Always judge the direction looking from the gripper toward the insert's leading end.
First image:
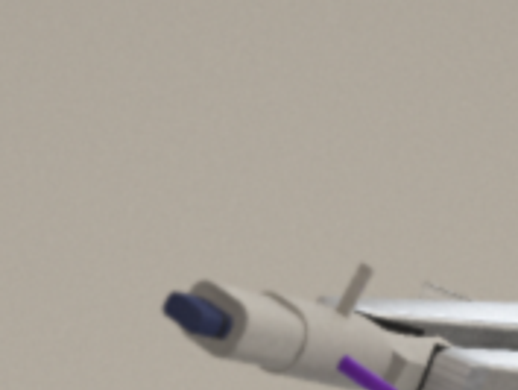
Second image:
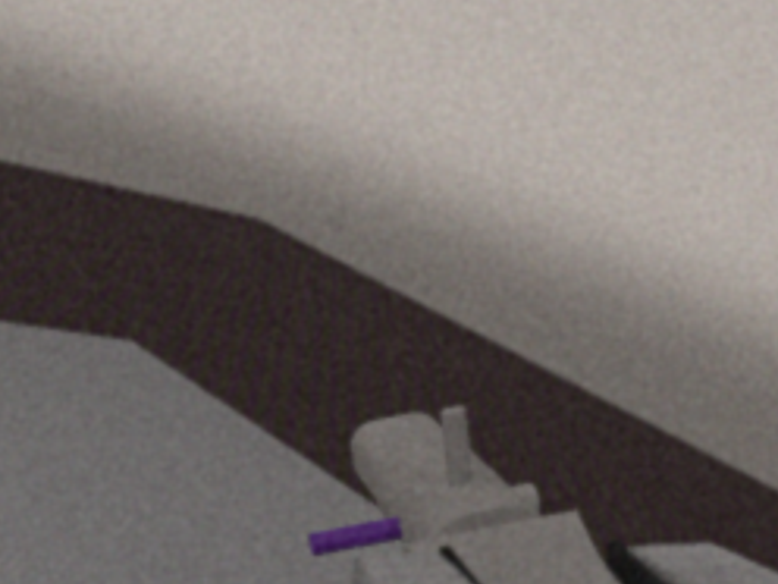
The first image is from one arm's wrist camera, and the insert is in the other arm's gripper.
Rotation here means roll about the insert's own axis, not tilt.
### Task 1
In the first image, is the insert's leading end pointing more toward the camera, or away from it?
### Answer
toward
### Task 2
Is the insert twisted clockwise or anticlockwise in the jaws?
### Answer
anticlockwise
